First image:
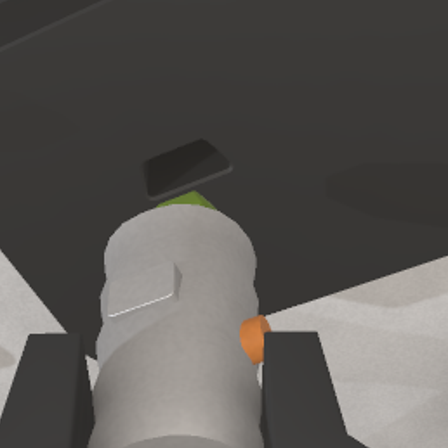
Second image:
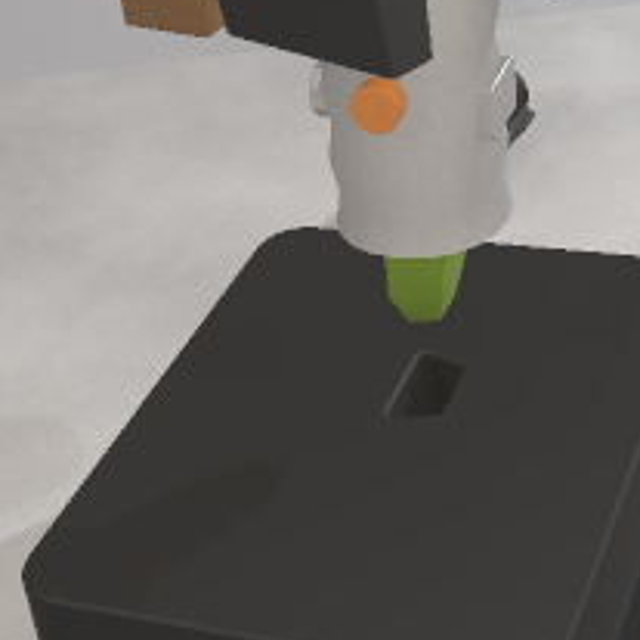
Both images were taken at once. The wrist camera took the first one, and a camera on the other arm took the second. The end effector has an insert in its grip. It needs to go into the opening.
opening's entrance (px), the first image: [181, 168]
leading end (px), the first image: [181, 207]
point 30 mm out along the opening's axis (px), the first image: [179, 306]
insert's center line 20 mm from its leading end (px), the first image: [179, 305]
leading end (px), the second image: [433, 304]
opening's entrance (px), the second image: [428, 384]
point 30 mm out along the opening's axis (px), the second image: [406, 163]
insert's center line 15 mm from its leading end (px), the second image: [422, 190]
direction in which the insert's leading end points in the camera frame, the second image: [0.13, 0.84, 0.53]
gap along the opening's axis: 12.3 mm
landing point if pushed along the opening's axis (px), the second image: [441, 391]
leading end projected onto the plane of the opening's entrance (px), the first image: [182, 155]

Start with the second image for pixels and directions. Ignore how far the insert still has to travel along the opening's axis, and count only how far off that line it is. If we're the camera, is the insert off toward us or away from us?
toward us

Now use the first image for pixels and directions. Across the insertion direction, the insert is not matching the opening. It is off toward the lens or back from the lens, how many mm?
Toward the lens, 2.3 mm.

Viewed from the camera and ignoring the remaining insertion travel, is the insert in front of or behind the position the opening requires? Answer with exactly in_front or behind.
in_front
